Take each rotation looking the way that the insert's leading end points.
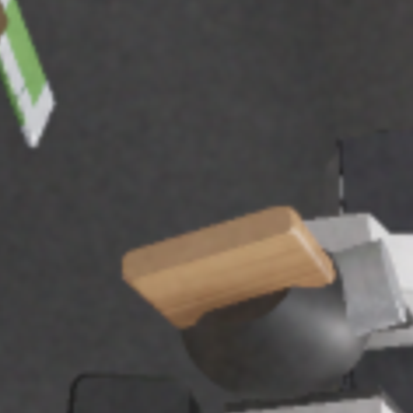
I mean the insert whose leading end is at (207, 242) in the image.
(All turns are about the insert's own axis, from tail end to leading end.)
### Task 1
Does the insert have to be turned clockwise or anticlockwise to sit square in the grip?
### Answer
Anticlockwise
